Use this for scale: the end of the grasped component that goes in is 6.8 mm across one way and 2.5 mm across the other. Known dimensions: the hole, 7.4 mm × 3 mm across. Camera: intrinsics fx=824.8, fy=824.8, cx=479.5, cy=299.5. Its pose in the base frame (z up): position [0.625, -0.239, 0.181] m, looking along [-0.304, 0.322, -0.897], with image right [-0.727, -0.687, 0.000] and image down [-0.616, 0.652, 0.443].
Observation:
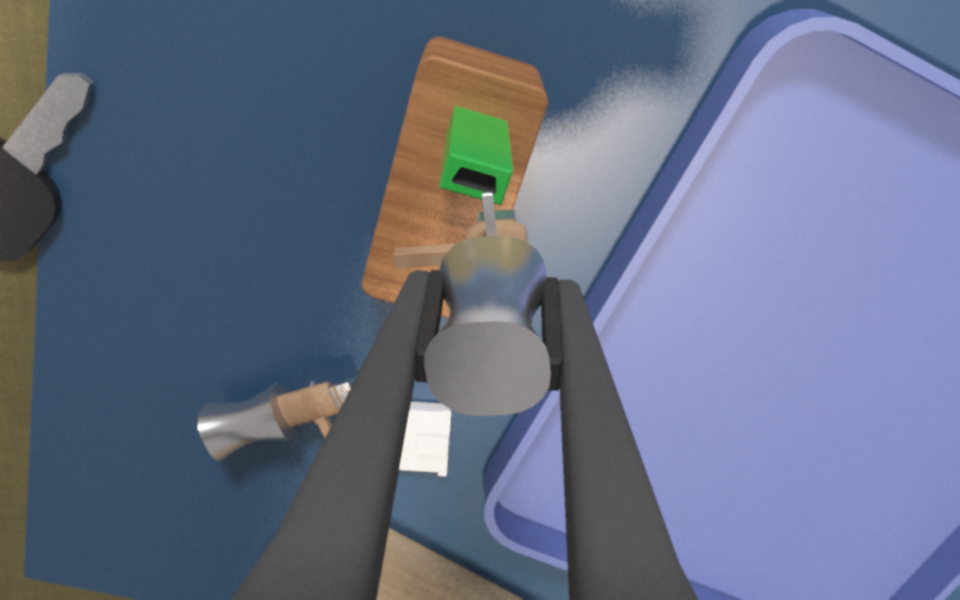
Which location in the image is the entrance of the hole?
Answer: [475, 180]
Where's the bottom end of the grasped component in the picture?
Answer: [497, 217]
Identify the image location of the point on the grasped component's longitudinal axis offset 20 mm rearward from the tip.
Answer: [492, 287]
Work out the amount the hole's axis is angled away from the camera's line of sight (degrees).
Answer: 18.0
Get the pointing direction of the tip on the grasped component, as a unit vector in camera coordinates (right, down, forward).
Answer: [0.05, -0.55, 0.84]
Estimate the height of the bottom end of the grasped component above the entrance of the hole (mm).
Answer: 7.1
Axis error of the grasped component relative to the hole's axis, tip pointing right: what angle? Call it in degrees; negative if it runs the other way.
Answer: 2.9
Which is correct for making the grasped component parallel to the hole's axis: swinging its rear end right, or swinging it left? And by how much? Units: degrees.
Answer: 2.9° right
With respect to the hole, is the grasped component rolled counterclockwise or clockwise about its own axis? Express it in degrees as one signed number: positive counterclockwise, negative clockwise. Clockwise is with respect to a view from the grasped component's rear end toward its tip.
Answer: 22.6
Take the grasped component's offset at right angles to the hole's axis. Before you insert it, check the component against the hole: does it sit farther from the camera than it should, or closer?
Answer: Farther
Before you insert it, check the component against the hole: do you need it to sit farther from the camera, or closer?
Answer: Closer
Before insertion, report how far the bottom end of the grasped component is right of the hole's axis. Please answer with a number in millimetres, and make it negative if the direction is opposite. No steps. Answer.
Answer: 3.2
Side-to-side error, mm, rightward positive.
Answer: 3.2 mm
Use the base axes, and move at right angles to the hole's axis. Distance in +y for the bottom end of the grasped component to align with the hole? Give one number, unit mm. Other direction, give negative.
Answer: -0.3
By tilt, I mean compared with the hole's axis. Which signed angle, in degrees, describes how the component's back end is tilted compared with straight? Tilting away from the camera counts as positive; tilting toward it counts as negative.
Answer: +6.9°
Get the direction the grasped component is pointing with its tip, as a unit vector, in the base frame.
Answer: [0.05, -0.12, -0.99]
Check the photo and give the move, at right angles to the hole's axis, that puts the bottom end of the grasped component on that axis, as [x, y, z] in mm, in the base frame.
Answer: [4.8, -0.3, 0.0]
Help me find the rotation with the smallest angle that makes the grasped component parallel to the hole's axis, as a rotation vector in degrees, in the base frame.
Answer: [7, 3, 0]
